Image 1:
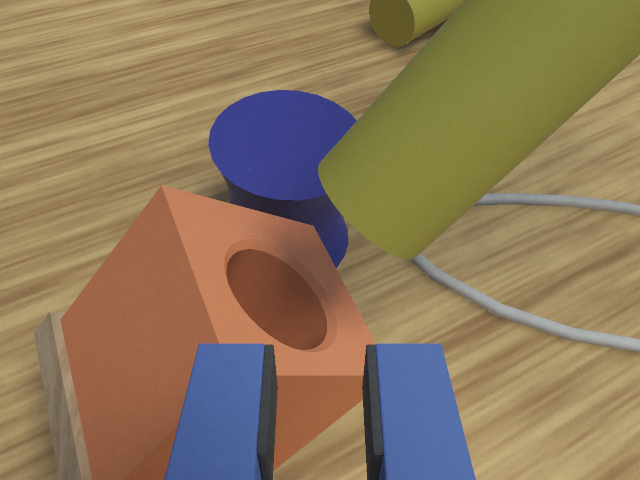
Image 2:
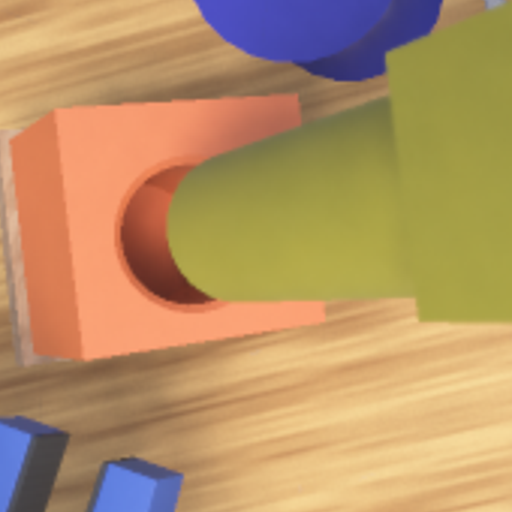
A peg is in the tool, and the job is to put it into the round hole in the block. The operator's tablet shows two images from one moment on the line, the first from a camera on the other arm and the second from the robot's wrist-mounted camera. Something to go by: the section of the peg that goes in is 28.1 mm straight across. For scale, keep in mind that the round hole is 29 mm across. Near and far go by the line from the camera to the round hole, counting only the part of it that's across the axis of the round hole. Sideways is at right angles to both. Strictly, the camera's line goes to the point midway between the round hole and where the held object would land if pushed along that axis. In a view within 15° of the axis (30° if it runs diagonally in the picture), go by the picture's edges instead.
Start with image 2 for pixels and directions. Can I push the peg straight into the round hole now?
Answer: Yes. It's lined up and straight, so push it straight in.
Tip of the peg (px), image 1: x=370, y=207
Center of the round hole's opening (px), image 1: x=283, y=292
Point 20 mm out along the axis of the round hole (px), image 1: x=339, y=236
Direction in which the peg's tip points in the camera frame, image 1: [-0.63, 0.64, 0.44]
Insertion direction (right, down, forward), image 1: [-0.63, 0.64, 0.44]
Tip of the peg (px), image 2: x=242, y=226
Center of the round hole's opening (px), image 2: x=194, y=233
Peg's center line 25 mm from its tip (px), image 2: x=290, y=217
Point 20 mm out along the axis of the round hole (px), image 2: x=225, y=227
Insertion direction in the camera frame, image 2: [-0.51, 0.09, 0.86]
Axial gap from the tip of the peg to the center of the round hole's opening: 30.0 mm
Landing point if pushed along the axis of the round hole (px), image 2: x=194, y=235
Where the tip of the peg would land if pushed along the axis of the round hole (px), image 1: x=283, y=293

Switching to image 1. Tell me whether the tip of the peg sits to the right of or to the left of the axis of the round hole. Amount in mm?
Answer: Right, 0.3 mm
